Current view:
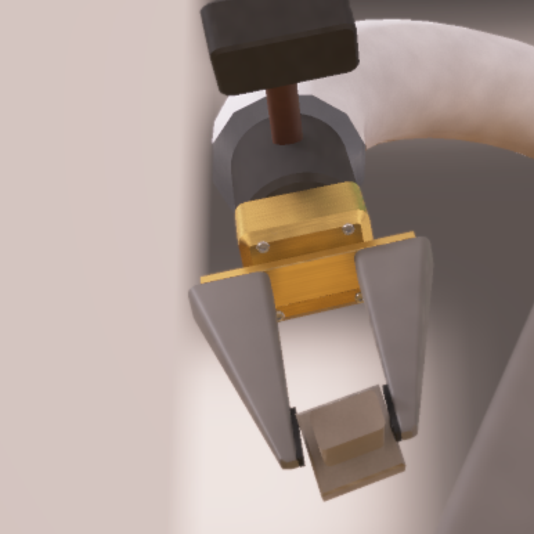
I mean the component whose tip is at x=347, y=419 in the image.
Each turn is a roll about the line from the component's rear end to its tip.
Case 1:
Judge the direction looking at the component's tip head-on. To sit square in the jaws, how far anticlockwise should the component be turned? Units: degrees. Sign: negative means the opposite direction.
-6
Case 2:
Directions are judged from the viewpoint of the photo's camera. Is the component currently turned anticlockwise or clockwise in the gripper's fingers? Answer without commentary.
anticlockwise
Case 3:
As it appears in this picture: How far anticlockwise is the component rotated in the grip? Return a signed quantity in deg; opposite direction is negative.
6
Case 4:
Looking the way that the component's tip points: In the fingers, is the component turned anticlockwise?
no
